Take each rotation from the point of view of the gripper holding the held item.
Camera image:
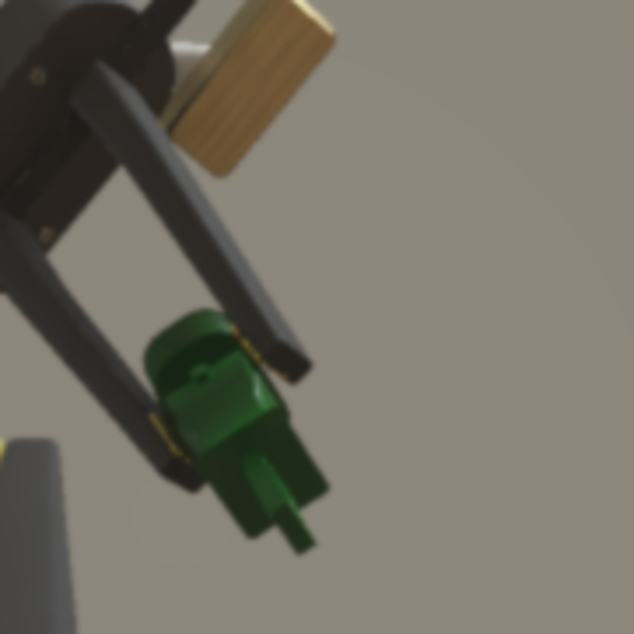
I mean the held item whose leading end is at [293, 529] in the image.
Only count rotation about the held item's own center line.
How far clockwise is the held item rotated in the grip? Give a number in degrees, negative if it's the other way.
-17
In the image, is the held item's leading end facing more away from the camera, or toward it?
Toward
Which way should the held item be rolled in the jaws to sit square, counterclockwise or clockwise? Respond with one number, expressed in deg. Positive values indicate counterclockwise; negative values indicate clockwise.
-17
